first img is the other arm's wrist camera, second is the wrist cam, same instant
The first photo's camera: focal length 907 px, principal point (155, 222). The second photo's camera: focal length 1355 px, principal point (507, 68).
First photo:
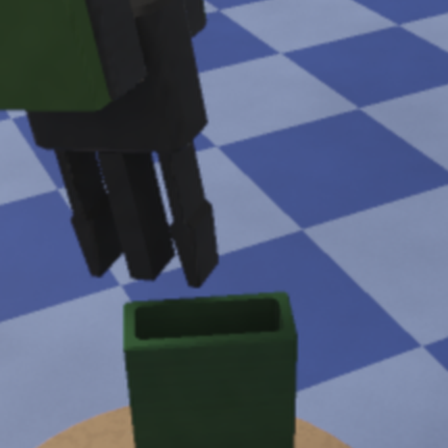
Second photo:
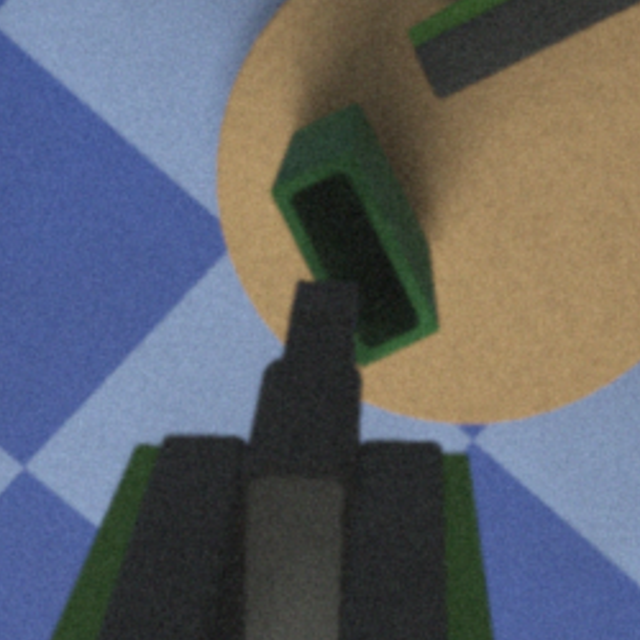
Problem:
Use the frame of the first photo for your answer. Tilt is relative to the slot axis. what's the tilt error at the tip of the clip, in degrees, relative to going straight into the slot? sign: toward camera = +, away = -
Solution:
+5°
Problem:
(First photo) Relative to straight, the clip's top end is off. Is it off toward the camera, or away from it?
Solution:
away
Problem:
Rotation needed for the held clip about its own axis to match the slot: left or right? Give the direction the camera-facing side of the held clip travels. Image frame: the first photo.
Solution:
right
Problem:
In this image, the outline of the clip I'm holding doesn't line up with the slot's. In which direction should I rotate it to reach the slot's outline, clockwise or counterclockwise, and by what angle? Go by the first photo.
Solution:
Counterclockwise, 28°.
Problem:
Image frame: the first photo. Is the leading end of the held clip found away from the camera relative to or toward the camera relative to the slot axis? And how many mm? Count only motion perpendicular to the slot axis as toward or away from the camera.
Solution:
away, 8 mm
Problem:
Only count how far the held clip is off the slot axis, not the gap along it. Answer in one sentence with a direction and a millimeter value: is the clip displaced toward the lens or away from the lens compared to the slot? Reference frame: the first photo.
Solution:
It is displaced 8 mm away from the lens.
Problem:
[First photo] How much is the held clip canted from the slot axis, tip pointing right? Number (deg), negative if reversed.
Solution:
+8
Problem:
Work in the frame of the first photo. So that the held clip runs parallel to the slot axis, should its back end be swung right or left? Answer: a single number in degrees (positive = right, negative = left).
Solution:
+8
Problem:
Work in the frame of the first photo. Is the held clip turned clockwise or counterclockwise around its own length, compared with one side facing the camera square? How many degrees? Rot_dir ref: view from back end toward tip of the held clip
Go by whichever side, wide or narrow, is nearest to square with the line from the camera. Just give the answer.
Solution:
clockwise, 35°
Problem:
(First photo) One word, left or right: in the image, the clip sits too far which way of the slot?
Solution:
left
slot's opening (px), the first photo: (207, 318)
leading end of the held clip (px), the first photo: (154, 269)
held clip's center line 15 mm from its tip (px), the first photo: (133, 187)
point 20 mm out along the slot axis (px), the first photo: (203, 211)
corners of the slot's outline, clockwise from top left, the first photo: (134, 306), (278, 297), (285, 330), (134, 340)
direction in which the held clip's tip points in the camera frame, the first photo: [0.21, 0.86, 0.47]
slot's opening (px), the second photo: (355, 261)
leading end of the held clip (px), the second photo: (325, 353)
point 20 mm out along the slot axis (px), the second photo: (351, 309)
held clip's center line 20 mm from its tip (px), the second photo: (312, 443)
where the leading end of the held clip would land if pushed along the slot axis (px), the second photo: (326, 342)
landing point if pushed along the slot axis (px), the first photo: (155, 290)
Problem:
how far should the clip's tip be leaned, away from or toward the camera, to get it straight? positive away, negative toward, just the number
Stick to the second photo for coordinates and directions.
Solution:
+10°
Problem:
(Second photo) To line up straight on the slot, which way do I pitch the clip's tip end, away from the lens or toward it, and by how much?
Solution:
Away from the lens, 10°
